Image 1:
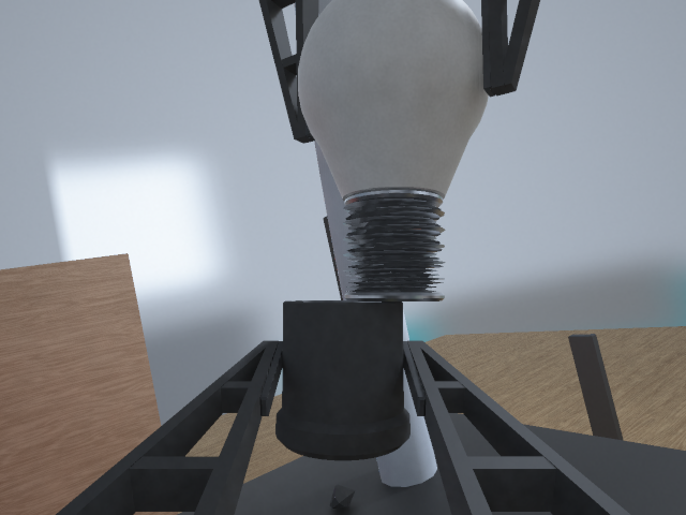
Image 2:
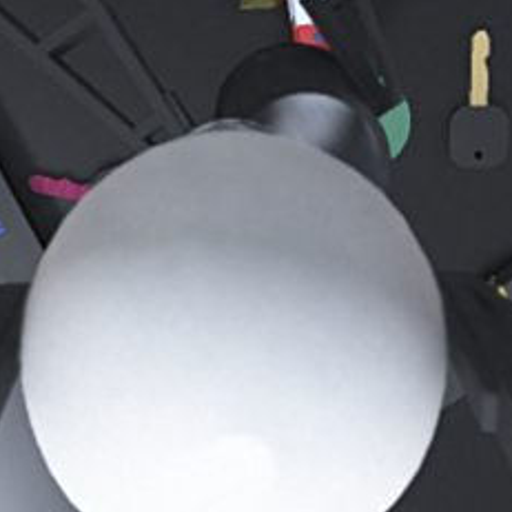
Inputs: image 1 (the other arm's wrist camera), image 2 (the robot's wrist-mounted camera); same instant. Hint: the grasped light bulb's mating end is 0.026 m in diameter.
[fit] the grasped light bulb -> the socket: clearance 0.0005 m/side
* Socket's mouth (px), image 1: (343, 301)
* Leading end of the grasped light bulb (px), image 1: (393, 300)
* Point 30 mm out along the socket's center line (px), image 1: (343, 188)
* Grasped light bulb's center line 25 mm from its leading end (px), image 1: (393, 202)
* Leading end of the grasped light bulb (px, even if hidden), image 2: (231, 184)
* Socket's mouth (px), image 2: (306, 166)
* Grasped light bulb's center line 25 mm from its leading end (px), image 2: (232, 237)
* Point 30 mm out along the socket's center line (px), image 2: (324, 229)
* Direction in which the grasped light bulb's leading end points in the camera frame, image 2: [-0.02, -0.18, 0.98]
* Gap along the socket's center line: 0.2 mm
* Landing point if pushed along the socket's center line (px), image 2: (231, 184)
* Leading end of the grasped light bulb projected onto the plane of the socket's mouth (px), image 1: (393, 301)

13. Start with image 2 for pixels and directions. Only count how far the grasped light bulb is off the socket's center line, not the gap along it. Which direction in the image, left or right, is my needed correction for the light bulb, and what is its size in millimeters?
Right, 13.8 mm

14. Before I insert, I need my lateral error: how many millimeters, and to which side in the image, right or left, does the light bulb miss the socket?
13.8 mm, left

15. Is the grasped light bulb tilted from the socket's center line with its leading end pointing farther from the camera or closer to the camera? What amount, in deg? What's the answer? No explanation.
0 degrees
